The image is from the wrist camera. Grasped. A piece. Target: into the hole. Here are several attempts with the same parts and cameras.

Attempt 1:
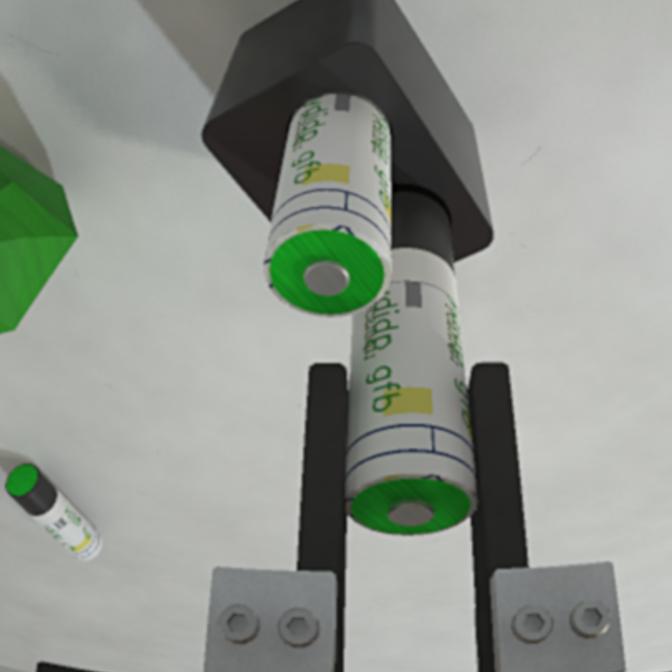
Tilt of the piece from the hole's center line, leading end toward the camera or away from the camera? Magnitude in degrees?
0°
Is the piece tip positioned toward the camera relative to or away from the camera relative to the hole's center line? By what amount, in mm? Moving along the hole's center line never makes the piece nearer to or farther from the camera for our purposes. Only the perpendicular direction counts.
0 mm
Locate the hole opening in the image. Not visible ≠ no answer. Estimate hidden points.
(402, 223)

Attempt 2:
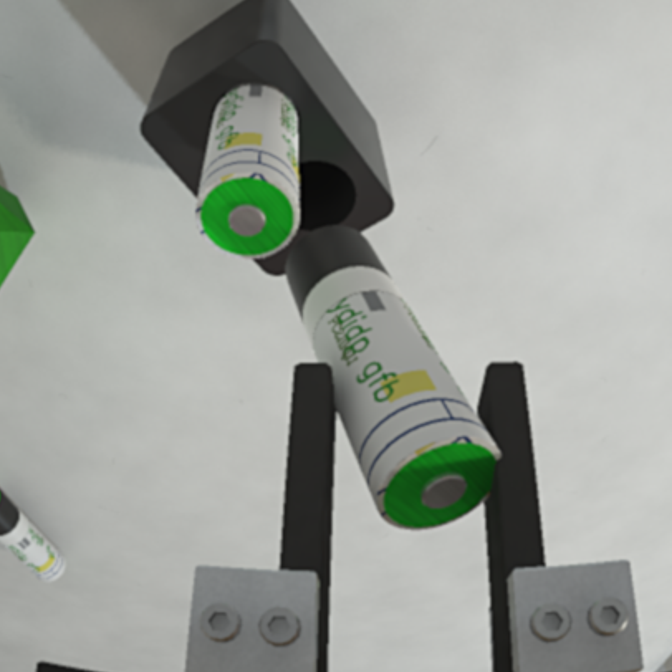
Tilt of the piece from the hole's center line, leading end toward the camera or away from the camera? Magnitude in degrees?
Away, 7°
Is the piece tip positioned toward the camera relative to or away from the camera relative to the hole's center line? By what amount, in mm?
Toward, 1 mm
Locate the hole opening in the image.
(314, 197)

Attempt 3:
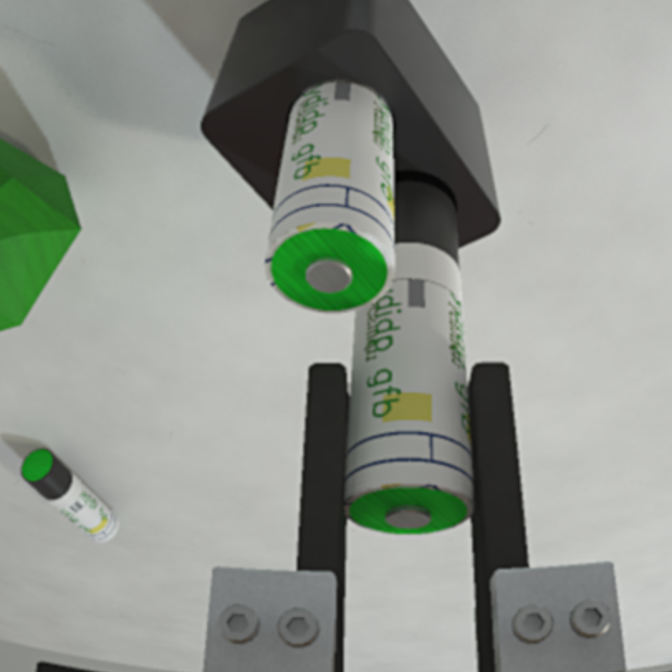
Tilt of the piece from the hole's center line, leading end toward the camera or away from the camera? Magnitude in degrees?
Toward, 2°
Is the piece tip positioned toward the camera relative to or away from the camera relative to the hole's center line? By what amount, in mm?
0 mm
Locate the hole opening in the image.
(407, 209)

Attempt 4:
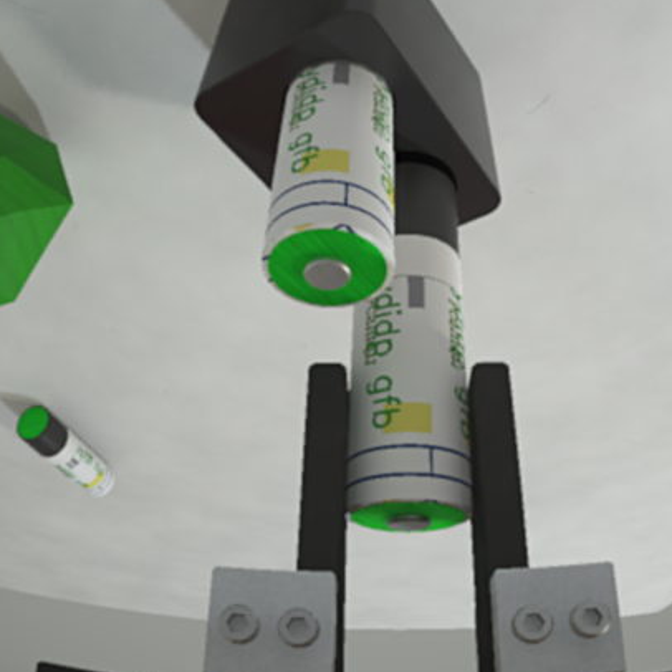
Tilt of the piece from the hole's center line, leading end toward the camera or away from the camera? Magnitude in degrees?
Toward, 5°
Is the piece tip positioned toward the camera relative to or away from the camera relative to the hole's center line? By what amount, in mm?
Toward, 1 mm
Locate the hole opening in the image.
(406, 188)
